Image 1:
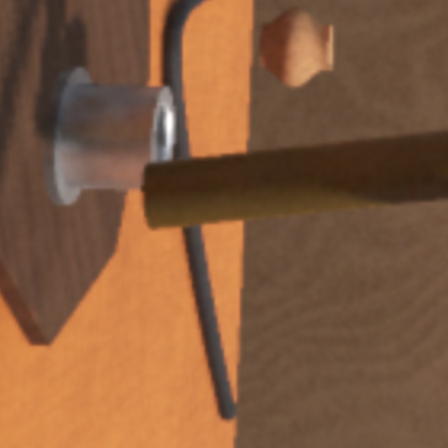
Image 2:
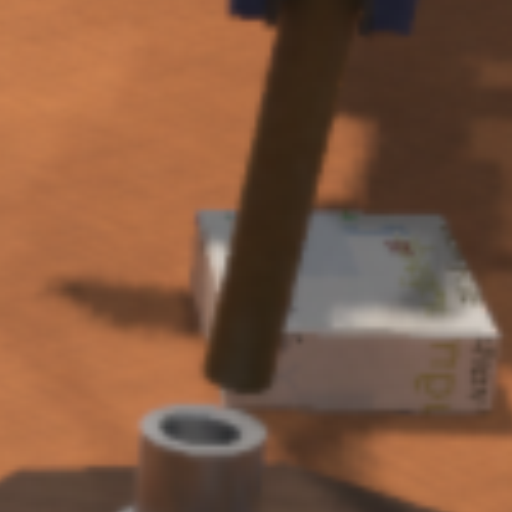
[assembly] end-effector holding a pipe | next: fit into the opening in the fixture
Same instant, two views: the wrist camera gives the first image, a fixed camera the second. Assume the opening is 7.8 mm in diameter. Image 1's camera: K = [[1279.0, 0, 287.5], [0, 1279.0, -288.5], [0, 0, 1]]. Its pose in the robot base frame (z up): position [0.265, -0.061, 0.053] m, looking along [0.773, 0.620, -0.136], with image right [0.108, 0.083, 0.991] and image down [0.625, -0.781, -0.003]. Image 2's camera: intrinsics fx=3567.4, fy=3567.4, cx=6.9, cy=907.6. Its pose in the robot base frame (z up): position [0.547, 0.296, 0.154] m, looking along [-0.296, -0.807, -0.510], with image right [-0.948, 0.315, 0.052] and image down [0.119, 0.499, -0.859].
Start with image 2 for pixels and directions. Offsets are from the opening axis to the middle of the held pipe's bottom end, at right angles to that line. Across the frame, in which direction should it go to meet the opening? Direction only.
left

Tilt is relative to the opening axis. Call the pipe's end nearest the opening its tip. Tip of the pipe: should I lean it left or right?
Right.

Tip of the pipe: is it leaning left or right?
Left.

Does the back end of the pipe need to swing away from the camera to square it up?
Yes

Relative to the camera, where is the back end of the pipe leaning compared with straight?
Toward the camera

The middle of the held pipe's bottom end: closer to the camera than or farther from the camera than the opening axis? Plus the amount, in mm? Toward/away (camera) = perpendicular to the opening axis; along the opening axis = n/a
farther, 11.4 mm
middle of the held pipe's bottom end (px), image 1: (150, 196)
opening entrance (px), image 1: (163, 138)
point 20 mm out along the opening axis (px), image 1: (323, 145)
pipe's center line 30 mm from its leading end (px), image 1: (409, 168)
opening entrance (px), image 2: (203, 428)
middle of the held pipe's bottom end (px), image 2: (237, 376)
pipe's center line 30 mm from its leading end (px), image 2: (299, 100)
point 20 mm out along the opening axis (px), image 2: (219, 234)
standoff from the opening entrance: 1.2 mm
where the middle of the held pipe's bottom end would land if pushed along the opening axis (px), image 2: (236, 387)
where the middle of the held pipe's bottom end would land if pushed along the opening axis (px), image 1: (140, 195)
